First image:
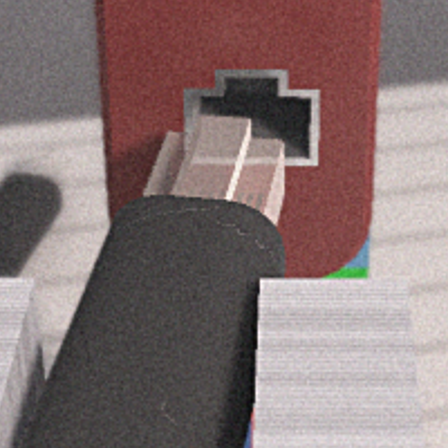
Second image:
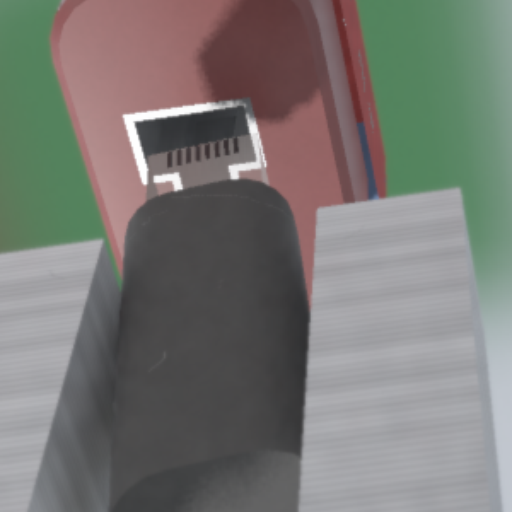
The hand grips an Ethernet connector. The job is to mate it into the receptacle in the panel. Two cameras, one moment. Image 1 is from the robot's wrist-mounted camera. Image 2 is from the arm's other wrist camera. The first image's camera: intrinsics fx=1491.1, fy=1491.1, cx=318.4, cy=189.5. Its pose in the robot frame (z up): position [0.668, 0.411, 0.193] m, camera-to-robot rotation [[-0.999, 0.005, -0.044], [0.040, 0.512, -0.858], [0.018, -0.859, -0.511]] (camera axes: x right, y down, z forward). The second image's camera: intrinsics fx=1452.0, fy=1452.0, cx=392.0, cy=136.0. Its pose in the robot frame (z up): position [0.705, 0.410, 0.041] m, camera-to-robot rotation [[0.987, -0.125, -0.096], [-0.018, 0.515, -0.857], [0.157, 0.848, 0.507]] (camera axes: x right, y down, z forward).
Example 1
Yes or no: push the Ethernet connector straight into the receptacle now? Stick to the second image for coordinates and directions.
No. Swing the Ethernet connector's tail end 6 degrees to the left and 7 degrees away from the viewer, pivoting on its tip. Shift the Ethernet connector 2.0 mm to the left and 1.1 mm away from the viewer. Then slide it straight in.
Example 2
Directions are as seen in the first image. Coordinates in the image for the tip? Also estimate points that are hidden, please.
(227, 162)
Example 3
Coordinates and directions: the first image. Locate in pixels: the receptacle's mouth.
(251, 127)
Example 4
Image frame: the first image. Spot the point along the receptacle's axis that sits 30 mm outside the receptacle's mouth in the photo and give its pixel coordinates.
(242, 291)
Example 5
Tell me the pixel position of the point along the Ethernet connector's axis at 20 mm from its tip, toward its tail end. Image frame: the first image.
(187, 284)
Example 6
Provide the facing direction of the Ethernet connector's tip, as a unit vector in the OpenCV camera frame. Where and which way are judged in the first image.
[0.13, -0.56, 0.82]
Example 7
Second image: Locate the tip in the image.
(209, 170)
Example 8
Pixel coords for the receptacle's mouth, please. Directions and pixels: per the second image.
(195, 141)
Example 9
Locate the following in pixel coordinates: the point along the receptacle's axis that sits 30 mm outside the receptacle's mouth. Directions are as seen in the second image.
(161, 309)
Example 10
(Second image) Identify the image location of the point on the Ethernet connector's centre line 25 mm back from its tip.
(215, 295)
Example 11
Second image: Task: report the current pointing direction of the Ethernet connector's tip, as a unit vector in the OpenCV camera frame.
[-0.13, -0.43, 0.89]
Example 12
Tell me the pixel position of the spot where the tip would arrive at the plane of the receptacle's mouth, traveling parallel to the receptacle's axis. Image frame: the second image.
(215, 136)
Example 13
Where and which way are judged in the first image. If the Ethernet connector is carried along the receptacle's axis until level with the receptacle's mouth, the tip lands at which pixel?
(229, 128)
